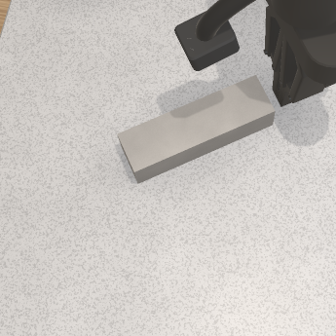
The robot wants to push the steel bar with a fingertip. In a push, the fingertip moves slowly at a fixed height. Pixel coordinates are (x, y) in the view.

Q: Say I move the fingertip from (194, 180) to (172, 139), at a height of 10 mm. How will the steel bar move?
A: It slides, and turns clockwise by about 25° (seen from above).
